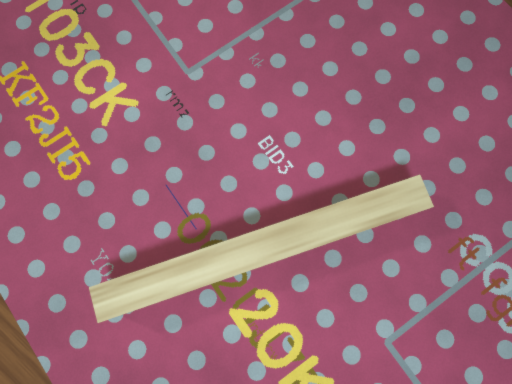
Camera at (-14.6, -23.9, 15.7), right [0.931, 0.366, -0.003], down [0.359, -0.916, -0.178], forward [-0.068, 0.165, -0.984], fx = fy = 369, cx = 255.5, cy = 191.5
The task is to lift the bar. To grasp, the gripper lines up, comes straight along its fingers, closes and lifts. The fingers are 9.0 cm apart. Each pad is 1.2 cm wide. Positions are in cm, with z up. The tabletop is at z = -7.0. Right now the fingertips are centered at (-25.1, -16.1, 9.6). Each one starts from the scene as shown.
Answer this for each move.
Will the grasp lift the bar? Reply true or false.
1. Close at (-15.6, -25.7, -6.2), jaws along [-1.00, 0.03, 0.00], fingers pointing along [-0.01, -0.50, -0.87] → true
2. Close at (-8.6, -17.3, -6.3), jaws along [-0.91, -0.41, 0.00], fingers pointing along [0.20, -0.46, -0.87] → false
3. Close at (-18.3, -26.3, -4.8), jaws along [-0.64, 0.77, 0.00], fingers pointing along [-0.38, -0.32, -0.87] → true
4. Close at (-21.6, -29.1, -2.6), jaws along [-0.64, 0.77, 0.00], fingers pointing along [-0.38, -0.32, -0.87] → false
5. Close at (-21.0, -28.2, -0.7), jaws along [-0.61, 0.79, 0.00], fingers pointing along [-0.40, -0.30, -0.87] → false
